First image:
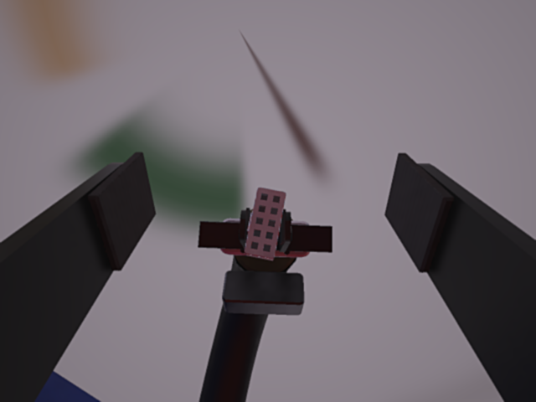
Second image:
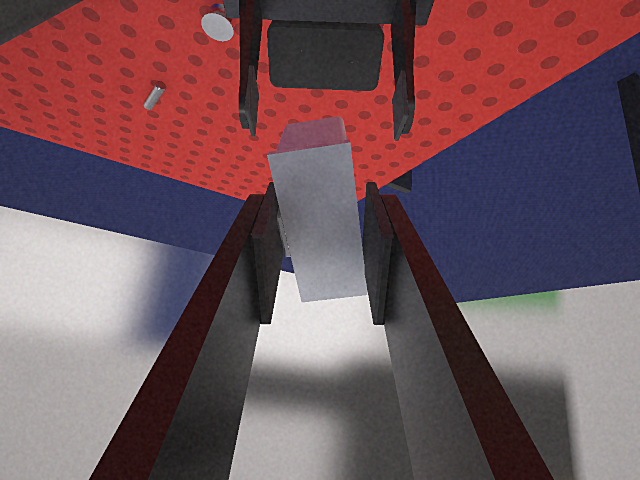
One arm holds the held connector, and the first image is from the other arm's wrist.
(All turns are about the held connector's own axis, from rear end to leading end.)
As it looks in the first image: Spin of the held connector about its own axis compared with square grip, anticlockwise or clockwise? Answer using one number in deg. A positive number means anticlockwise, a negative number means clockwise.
-9
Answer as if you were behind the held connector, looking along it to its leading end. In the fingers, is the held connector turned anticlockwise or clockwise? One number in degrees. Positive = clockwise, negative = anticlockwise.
-9
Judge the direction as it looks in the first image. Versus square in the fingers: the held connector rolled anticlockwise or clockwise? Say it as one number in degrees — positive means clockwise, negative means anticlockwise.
+9
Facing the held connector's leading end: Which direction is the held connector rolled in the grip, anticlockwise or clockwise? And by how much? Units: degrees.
9 degrees clockwise
